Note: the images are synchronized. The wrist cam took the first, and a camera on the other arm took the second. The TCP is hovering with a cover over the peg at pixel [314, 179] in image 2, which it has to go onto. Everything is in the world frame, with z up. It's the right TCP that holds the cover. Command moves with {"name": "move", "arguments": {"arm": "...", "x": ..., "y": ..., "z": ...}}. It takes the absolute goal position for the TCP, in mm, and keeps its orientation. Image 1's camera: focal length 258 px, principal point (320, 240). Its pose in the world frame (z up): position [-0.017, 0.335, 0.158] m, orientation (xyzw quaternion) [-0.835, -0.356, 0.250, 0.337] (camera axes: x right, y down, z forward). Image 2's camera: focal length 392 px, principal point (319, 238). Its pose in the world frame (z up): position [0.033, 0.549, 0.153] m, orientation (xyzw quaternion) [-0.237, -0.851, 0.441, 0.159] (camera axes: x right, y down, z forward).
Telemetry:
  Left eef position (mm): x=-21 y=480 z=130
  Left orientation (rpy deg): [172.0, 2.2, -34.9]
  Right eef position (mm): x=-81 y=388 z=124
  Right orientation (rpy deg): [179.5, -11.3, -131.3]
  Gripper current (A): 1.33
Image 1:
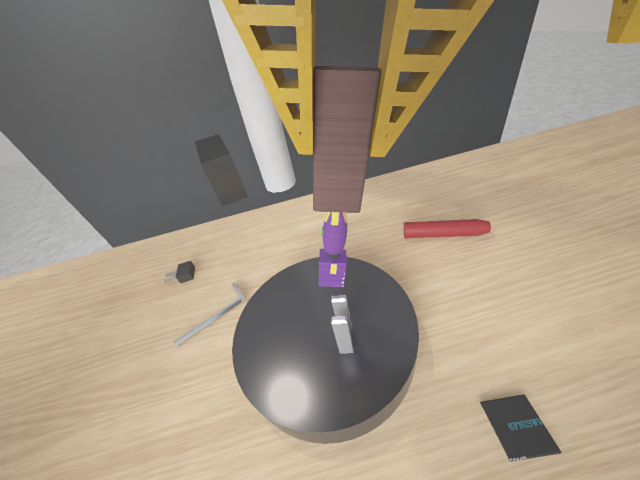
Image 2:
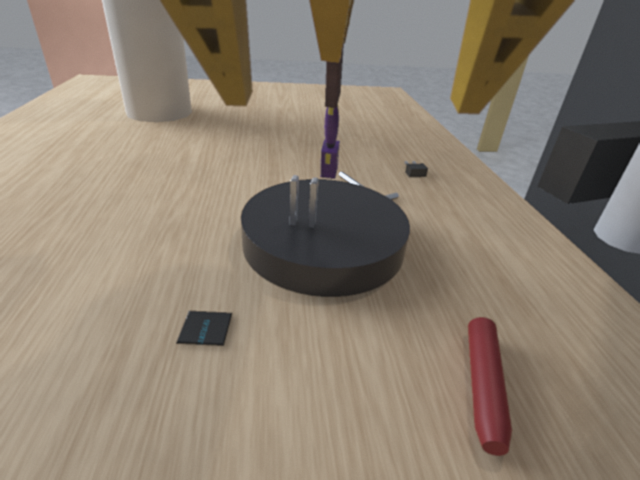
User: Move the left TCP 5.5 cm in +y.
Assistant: {"name": "move", "arguments": {"arm": "left", "x": -21, "y": 535, "z": 130}}
